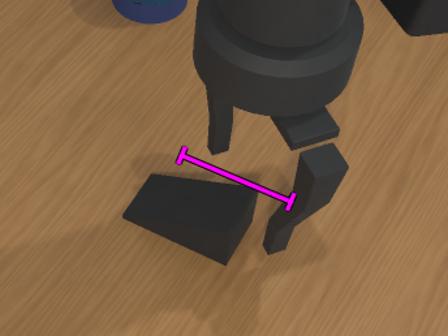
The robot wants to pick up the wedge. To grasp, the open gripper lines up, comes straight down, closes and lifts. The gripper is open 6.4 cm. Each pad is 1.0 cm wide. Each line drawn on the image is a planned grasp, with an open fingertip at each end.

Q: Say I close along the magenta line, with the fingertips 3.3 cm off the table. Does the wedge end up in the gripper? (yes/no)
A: no
